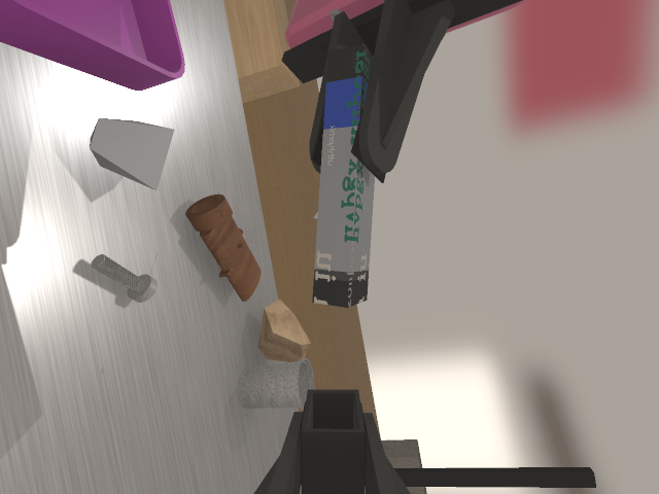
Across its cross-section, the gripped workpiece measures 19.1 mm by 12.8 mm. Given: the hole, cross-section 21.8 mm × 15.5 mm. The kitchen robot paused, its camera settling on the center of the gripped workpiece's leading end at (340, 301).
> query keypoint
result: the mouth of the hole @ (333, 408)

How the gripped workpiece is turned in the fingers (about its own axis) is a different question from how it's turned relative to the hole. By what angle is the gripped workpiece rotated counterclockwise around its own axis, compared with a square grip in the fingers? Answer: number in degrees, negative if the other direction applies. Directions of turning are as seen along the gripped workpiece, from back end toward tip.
14
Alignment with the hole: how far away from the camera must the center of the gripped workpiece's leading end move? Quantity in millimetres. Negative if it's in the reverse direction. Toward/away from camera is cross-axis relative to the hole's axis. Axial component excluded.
-4.7
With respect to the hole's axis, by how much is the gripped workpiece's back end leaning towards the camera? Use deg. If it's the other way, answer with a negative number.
-4
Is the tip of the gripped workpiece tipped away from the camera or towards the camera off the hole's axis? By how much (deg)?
Towards, 4°
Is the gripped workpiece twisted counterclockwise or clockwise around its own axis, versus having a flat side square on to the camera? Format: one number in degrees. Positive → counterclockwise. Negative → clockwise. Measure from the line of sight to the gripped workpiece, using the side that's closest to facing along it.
-23
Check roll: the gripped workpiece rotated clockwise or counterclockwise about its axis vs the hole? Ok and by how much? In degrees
Clockwise, 25°
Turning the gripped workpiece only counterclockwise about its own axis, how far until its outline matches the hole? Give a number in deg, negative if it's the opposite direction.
25
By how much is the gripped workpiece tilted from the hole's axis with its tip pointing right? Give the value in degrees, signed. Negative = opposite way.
-3
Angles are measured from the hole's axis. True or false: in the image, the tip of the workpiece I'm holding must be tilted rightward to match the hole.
True
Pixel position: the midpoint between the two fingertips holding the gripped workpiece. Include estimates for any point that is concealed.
(347, 171)
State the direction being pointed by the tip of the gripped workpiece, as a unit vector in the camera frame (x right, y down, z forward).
[-0.06, 1.00, 0.00]
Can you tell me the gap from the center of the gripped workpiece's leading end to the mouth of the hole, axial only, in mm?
36.6 mm
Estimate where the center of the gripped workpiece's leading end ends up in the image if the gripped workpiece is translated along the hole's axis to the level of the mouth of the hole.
(340, 401)
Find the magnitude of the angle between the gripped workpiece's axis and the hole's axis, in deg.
5°
